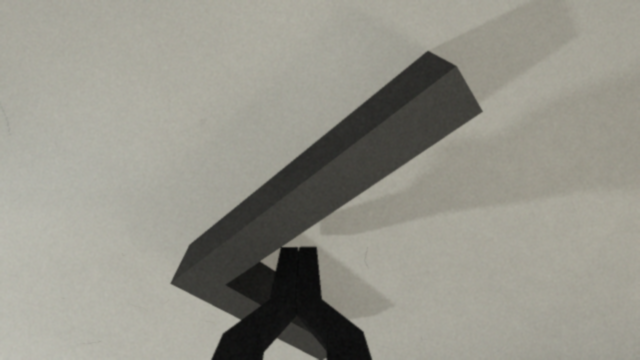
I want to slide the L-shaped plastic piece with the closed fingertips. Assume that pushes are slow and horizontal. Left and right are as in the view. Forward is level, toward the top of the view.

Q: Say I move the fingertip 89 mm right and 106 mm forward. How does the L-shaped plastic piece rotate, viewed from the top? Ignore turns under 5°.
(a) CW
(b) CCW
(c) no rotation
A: c

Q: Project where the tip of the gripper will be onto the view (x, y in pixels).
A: (555, 34)
